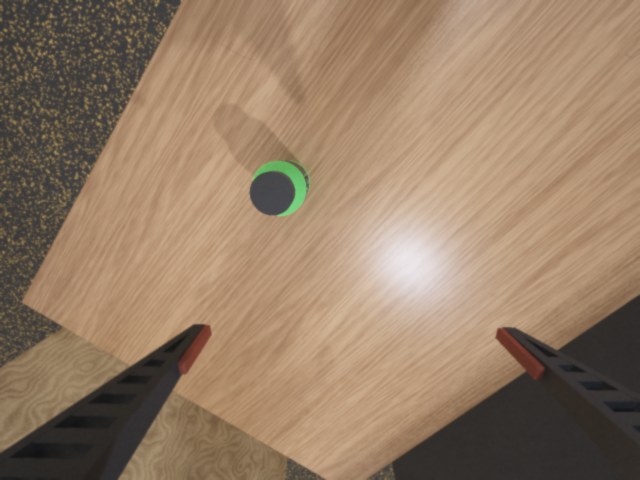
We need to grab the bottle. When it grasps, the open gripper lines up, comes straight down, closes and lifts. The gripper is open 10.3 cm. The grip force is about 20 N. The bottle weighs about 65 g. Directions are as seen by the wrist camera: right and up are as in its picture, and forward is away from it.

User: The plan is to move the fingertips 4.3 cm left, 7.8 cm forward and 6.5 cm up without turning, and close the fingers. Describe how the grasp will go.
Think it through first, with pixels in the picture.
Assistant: Open fingertips: (198, 192) and (349, 192)
Their height above the table: 7.5 cm
Way in: clear.
The fingers overlap it by 1.0 cm from their tips.
Width at the pads: 2.7 cm
Once gripped, the pads press on it head-on.
Weight: about 65 g
Center of mass: (283, 186), 0.1 cm horizontally from the middle of where it's gripped
The pads can hold that.
Answer: It's held firmly, and lifts cleanly.
